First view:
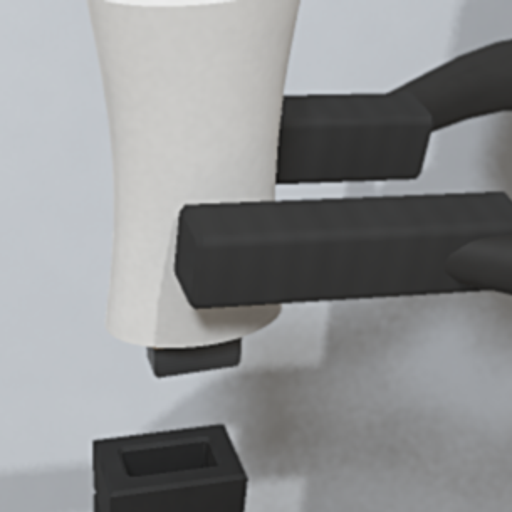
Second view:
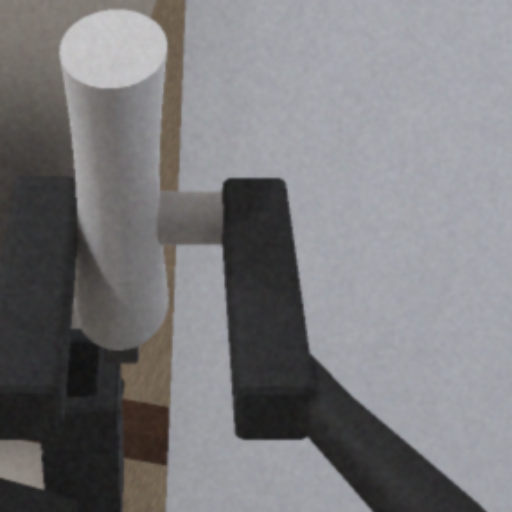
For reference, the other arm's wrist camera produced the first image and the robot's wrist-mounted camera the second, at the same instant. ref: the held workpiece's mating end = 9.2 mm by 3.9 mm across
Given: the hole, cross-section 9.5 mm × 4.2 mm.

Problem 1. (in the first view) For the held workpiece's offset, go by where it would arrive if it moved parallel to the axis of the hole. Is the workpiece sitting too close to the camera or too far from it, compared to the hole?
Too far
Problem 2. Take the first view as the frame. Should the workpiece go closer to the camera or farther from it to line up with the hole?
Closer
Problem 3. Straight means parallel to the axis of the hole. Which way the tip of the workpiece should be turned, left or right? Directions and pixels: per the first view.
It should be turned to the left.
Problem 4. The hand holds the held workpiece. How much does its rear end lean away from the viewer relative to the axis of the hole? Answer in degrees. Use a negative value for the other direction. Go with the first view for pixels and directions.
-1
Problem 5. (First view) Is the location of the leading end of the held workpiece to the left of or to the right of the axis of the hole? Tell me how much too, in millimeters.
Right, 2 mm
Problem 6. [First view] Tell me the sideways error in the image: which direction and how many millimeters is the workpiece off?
Right, 2 mm
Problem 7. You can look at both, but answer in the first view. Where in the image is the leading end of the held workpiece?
[193, 361]
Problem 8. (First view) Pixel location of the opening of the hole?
[169, 456]
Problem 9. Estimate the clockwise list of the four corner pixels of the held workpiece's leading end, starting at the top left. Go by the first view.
[148, 357], [230, 345], [239, 366], [156, 378]
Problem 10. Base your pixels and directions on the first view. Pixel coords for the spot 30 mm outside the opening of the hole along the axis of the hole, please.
[181, 179]
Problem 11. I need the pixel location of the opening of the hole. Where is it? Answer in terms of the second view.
[80, 366]
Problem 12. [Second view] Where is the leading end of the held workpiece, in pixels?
[123, 338]
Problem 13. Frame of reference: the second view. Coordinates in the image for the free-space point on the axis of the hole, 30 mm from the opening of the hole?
[69, 156]
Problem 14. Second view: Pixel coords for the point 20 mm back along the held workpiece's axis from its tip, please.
[118, 189]
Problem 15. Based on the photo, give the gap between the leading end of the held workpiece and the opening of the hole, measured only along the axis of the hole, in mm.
8 mm
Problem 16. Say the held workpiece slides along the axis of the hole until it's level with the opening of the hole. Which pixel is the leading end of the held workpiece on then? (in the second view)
[124, 387]
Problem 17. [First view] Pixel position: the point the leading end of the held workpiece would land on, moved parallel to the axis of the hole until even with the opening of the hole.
[190, 420]
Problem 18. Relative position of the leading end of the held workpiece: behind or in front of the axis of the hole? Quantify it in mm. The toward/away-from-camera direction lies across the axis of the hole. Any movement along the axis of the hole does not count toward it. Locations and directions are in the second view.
In front, 4 mm
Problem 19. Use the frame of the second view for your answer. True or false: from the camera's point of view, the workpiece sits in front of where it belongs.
True
